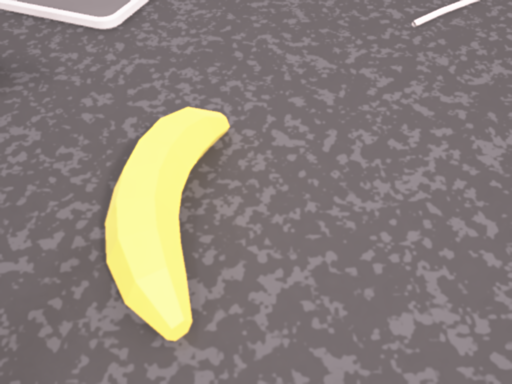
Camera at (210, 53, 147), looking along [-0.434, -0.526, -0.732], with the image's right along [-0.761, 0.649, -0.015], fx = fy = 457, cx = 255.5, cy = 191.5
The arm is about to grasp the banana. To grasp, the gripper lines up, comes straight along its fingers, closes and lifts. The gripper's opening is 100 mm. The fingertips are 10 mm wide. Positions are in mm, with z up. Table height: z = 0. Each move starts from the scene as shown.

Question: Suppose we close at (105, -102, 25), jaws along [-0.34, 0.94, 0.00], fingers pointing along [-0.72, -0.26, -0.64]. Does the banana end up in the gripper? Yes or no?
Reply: No

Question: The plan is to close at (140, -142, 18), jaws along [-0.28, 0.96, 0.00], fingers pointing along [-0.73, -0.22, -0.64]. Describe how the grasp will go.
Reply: A finger hits the banana on the way in.

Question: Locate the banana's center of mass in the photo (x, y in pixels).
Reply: (160, 192)
